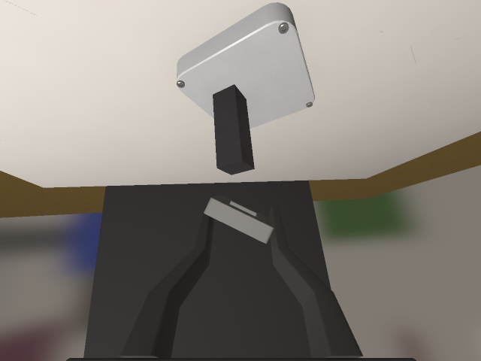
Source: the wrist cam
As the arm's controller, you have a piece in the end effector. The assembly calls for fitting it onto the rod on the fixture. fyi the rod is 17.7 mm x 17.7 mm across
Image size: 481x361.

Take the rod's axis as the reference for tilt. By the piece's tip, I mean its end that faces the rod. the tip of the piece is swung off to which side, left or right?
right

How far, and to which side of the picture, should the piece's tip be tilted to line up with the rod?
31° to the left

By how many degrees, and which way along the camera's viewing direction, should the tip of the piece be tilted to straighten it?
17° away from the camera

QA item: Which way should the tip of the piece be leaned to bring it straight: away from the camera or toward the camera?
The tip should be leaned 17° away from the camera.

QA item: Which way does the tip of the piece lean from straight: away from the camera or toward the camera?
The tip leans 17° toward the camera.

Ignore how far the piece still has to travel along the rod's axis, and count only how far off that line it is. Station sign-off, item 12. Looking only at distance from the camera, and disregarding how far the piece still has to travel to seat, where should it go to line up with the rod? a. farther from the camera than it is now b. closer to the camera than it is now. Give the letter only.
b

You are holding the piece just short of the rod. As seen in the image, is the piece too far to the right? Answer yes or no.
Yes

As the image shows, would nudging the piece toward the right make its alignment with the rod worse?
Yes
